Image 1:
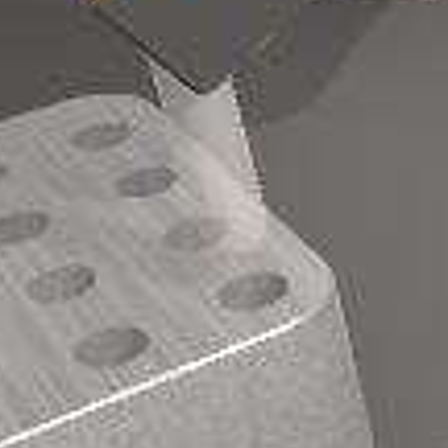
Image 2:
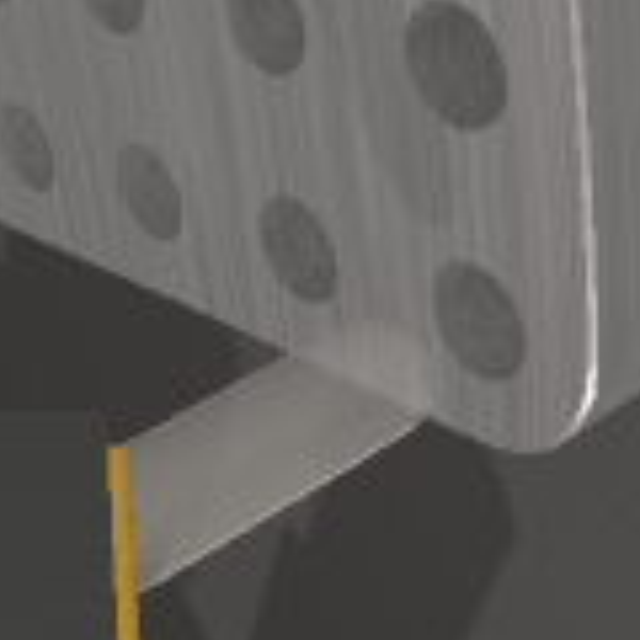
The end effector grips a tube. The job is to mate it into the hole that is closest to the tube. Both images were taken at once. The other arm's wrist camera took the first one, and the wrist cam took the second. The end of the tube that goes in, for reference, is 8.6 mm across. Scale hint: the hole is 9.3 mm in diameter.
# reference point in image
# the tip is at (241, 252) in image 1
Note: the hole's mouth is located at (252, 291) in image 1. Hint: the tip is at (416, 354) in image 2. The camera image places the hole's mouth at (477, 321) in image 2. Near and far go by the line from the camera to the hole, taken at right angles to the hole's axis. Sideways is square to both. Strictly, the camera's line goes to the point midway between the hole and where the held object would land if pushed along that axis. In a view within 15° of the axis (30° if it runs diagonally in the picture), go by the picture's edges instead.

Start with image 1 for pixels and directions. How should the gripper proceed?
It's lined up and straight, so slide it straight in.
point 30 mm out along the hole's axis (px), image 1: (197, 89)
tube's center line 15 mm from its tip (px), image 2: (254, 448)
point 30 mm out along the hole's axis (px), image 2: (149, 509)
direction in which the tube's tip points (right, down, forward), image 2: [0.82, -0.45, 0.36]
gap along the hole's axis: 6 mm
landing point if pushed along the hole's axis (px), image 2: (476, 319)
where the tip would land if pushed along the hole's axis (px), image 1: (252, 291)
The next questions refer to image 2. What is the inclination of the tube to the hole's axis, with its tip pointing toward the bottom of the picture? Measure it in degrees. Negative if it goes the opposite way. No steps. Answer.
0
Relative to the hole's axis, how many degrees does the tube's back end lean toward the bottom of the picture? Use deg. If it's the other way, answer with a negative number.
0
